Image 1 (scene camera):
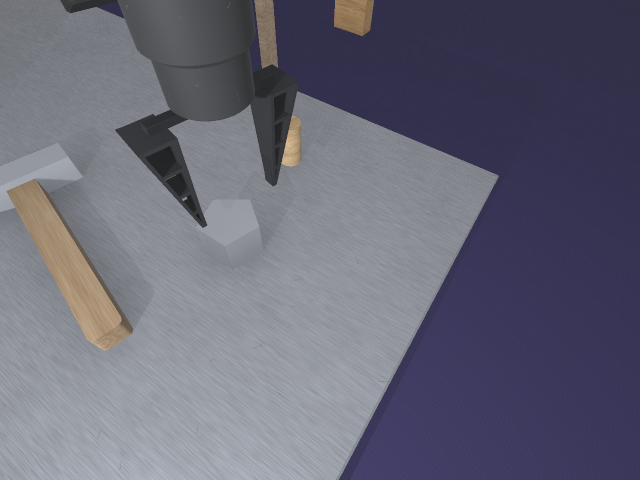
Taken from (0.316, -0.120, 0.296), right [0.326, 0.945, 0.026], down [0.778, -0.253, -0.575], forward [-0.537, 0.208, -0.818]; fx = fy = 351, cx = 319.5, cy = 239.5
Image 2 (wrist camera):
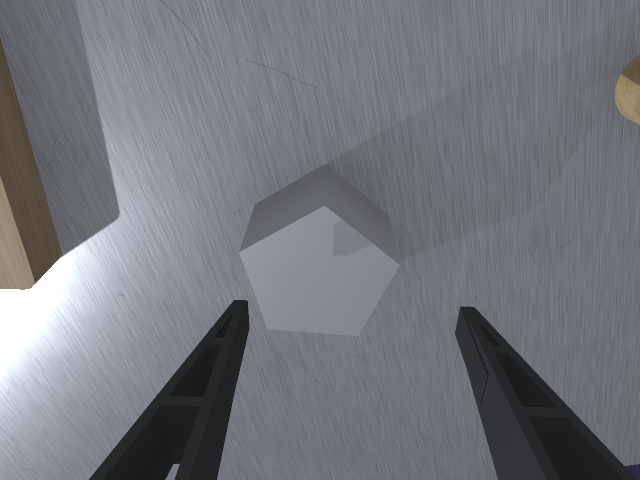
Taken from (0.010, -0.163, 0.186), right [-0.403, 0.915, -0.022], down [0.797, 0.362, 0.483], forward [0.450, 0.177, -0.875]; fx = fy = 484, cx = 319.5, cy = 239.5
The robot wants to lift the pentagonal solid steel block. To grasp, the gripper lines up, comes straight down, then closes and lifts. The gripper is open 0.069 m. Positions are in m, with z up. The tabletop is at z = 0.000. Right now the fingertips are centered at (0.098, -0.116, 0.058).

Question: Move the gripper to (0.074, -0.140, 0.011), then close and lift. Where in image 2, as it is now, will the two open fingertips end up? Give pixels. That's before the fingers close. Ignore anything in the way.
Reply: (230, 171) and (409, 176)

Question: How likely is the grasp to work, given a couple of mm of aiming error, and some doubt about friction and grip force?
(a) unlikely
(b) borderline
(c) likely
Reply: a

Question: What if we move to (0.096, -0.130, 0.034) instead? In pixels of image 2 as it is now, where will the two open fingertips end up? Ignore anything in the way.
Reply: (224, 256) and (411, 261)

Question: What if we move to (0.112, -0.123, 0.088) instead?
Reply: (195, 404) and (435, 411)

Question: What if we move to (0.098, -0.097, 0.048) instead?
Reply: (302, 314) and (496, 319)

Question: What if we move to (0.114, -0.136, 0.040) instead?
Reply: (189, 297) and (375, 302)
